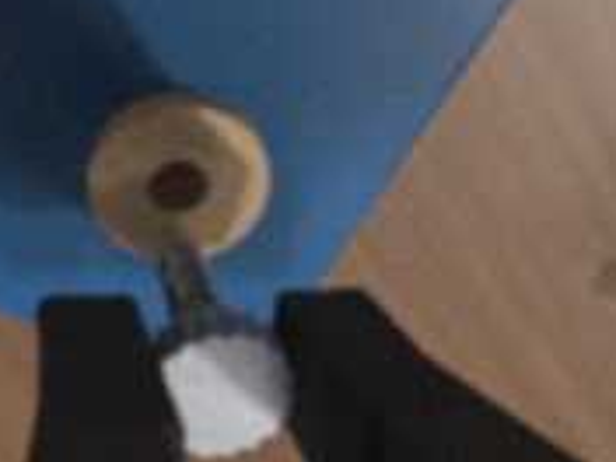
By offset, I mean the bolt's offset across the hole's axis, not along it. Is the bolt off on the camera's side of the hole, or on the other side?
the other side
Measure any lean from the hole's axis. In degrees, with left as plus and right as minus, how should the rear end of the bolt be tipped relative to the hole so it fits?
+5°
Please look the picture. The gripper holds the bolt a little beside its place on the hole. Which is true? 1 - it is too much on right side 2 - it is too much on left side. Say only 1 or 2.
2
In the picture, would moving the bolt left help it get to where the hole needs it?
No
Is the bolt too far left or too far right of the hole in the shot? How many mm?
Left, 0.9 mm
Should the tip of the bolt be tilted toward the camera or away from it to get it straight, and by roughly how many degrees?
Toward the camera, 5°
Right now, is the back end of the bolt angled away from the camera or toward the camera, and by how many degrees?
Toward the camera, 5 degrees
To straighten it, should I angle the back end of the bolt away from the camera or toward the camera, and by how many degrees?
Away from the camera, 5 degrees
